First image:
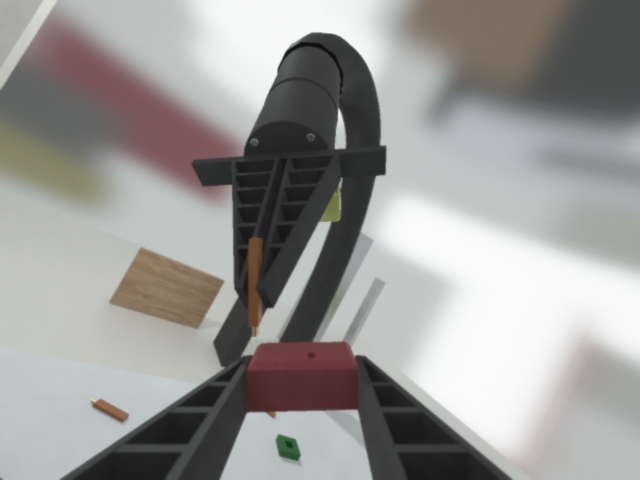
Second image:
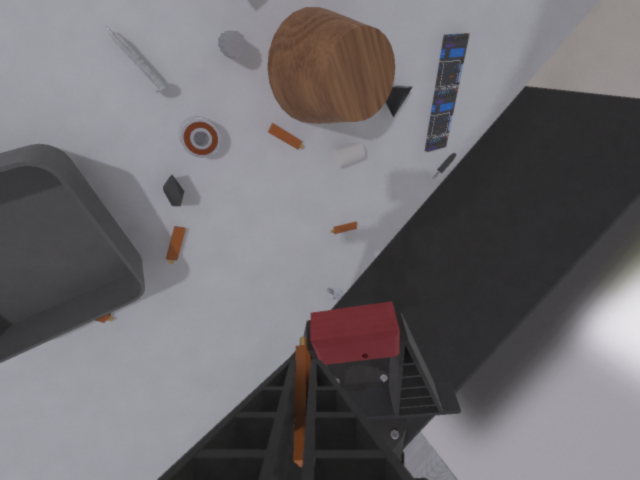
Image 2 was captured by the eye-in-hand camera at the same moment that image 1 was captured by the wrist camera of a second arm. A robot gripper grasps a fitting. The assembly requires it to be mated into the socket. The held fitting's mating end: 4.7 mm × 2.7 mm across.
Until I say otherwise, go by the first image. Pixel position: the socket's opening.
(311,355)

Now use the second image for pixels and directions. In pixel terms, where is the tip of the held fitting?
(303,339)

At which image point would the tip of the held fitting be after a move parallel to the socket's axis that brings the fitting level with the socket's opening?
(303,338)

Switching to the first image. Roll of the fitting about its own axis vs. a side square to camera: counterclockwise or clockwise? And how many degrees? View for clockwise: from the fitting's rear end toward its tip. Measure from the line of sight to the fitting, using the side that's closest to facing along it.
Can't tell exactly from this view: probably between 19 deg clockwise and 21 deg counterclockwise. A closer look or another angle would help.

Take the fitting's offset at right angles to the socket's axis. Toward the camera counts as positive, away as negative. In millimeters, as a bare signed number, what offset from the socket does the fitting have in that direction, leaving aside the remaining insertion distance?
-23.2

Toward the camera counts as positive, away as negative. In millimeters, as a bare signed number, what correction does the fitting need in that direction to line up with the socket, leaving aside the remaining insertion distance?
23.2

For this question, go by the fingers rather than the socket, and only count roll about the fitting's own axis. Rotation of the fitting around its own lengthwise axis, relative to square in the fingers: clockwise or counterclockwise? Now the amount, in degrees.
Hard to tell from this view: probably between 13 deg clockwise and 28 deg counterclockwise. A closer look or another angle would help.

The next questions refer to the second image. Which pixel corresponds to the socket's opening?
(365,356)

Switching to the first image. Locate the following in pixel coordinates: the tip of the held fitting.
(255,335)

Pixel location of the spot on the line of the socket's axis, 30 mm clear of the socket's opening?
(312,269)

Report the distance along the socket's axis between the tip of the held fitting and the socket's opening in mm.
0.2 mm

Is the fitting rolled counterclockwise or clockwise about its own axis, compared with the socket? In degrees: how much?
Can't tell exactly from this view: probably between 6 deg clockwise and 34 deg counterclockwise. I'd look again from closer, or from another side.

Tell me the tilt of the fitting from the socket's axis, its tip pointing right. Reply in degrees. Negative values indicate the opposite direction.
0

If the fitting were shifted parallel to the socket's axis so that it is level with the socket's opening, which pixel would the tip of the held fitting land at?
(255,335)

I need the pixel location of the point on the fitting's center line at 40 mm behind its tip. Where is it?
(255,239)

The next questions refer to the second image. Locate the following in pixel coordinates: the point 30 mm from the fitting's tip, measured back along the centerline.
(303,424)

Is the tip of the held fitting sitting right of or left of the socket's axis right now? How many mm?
left, 25.4 mm
